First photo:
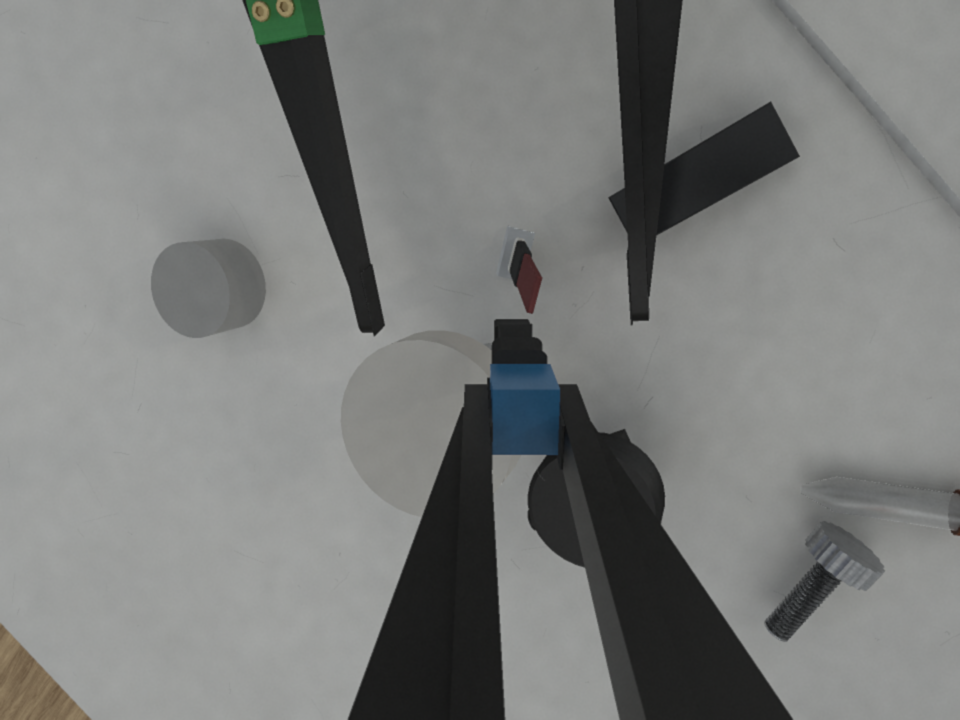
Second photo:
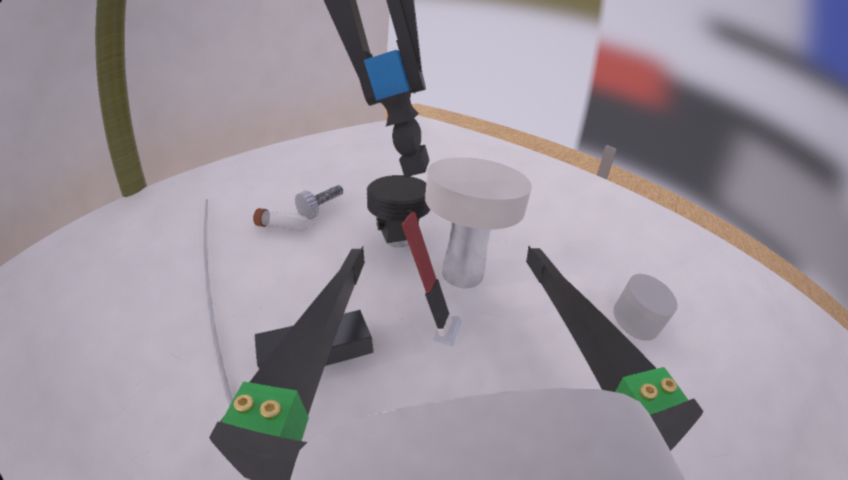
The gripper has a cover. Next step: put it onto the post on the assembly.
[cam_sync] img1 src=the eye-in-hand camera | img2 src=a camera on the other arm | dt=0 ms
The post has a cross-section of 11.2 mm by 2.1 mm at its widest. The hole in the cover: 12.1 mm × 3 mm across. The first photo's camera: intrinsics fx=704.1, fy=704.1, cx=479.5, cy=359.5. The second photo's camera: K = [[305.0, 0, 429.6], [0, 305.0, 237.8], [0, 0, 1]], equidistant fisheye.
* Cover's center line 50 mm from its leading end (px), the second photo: (384, 58)
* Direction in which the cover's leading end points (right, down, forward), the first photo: [-0.01, -0.28, 0.96]
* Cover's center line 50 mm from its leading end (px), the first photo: (525, 420)
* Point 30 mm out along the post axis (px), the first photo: (546, 322)
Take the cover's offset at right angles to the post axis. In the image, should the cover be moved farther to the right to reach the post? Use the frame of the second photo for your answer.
No
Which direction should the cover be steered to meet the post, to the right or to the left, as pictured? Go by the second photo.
It should be steered to the left.
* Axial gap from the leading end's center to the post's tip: 16.9 mm
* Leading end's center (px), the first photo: (511, 352)
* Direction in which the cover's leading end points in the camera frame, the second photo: [0.26, 0.84, 0.47]
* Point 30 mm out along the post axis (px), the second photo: (386, 151)
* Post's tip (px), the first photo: (534, 295)
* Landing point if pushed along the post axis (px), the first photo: (507, 334)
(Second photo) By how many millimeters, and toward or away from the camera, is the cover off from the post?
9.4 mm away from the camera.
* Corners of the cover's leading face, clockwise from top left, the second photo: (410, 164), (430, 160), (425, 172), (404, 177)
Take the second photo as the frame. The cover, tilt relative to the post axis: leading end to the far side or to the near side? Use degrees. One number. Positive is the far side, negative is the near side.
2
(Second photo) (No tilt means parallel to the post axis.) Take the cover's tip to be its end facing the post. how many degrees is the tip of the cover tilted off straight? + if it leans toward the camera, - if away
-2°
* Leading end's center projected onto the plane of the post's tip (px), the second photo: (428, 203)
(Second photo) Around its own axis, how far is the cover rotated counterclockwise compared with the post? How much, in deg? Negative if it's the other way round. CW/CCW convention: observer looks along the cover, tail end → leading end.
13
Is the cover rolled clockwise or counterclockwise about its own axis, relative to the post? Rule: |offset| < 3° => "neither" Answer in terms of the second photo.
Counterclockwise
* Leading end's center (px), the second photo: (417, 168)
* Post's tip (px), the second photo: (408, 217)
